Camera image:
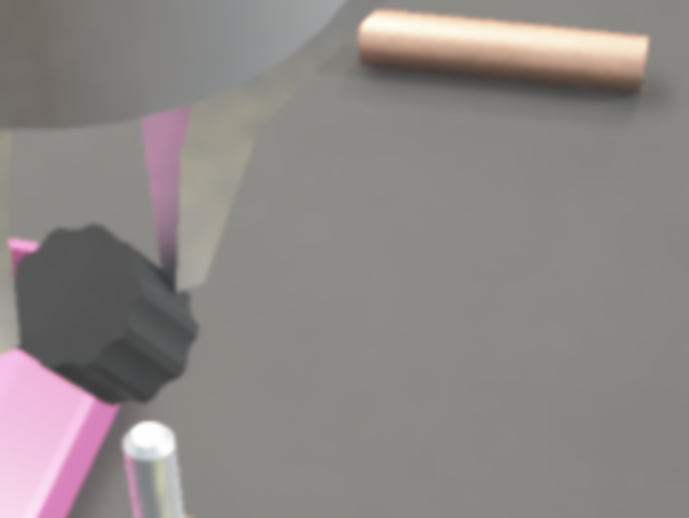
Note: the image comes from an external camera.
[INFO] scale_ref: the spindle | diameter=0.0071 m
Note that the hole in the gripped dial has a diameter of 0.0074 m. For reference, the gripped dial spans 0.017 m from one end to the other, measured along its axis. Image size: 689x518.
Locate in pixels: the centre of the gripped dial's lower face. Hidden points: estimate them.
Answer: (132, 337)

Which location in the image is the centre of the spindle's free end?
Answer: (147, 434)

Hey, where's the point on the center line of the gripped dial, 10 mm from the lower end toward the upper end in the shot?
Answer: (96, 312)

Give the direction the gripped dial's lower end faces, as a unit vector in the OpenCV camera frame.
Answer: [0.32, 0.27, 0.91]

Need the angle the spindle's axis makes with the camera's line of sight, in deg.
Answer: 44

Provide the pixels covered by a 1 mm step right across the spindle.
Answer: 7.2

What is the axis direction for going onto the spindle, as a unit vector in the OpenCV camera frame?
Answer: [0.00, 0.69, 0.73]

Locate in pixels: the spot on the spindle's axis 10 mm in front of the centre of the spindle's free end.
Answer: (140, 384)

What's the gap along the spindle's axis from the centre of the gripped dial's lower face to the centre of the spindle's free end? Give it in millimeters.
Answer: 21 mm

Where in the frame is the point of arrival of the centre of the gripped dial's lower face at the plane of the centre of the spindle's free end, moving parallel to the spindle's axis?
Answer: (147, 446)

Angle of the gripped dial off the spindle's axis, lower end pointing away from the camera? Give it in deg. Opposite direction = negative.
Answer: 23

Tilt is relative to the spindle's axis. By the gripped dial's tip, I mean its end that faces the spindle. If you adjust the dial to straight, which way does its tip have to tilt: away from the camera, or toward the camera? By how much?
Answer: Toward the camera, 23 degrees

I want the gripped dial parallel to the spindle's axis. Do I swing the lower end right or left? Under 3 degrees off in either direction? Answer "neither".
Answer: left

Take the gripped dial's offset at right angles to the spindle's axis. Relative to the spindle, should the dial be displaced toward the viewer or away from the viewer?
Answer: Away from the viewer
